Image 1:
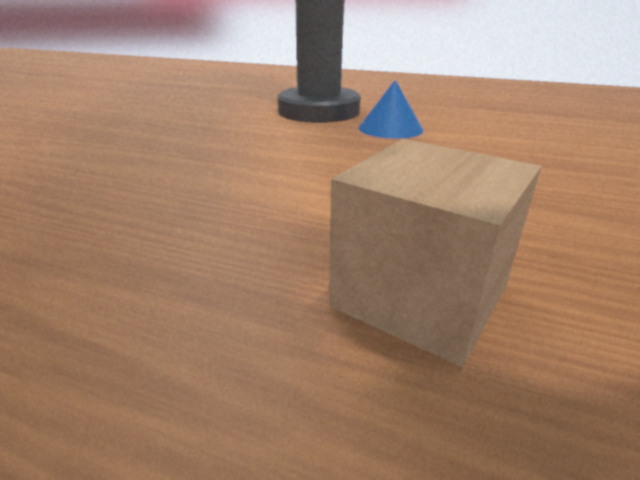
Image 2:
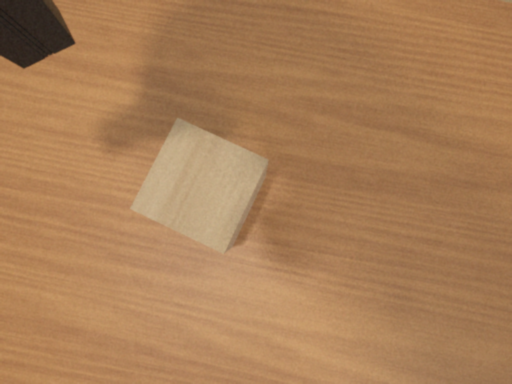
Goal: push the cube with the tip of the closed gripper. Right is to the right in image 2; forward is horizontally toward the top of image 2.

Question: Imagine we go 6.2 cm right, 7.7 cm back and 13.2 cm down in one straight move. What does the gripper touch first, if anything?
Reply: The cube
